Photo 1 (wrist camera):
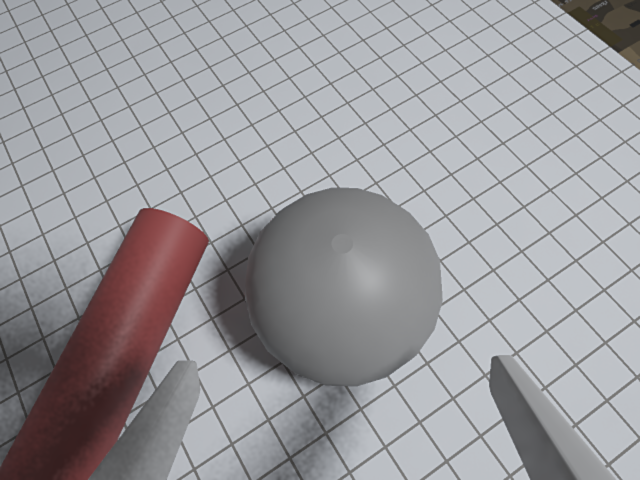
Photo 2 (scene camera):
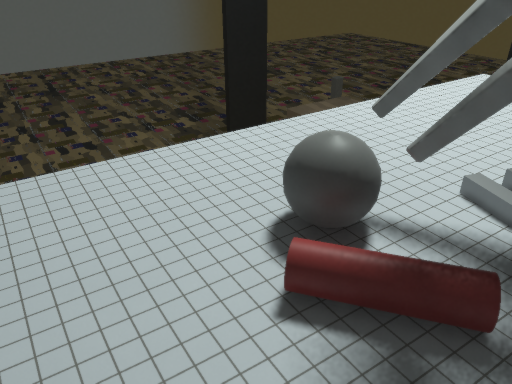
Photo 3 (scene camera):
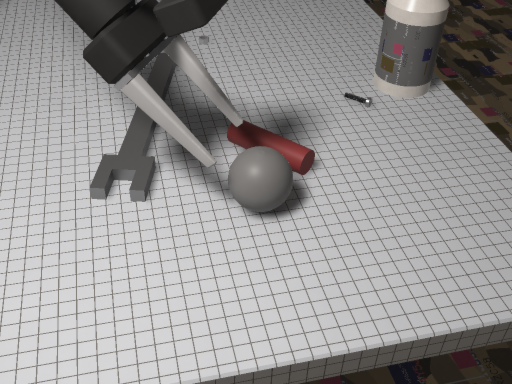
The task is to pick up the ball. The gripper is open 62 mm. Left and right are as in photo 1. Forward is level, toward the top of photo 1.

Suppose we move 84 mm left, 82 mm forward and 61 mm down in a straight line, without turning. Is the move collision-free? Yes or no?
No
